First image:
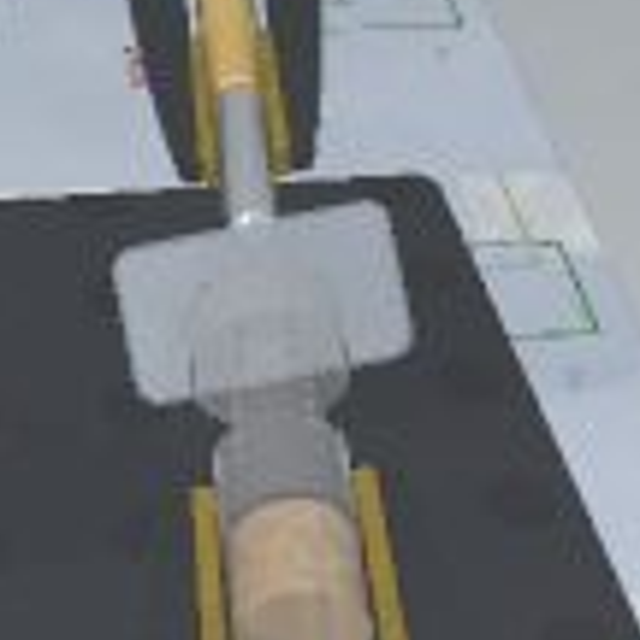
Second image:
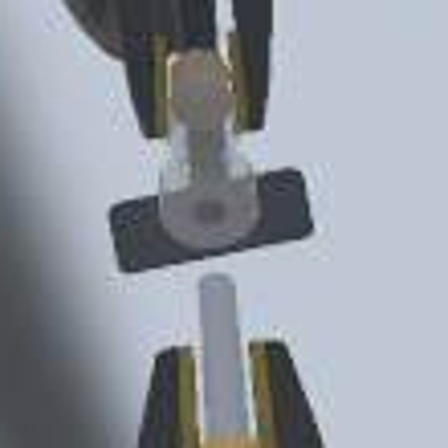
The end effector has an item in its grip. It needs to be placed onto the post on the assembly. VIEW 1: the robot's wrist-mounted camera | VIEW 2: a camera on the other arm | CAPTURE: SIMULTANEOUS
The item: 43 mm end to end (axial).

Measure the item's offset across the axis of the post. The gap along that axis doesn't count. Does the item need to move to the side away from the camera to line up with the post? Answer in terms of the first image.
Yes
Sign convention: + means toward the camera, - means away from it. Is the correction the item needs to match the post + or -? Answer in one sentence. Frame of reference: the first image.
The correction is -.
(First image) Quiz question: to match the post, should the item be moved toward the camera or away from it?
Away from it
